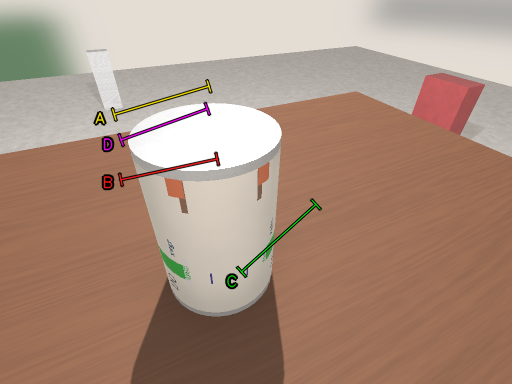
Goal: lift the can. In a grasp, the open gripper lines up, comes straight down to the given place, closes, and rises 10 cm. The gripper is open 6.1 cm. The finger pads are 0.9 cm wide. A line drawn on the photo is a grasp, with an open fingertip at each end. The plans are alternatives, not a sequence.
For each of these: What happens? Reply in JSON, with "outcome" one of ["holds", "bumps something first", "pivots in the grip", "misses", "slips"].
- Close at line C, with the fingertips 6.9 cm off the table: {"outcome": "misses"}
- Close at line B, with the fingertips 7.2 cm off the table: {"outcome": "bumps something first"}
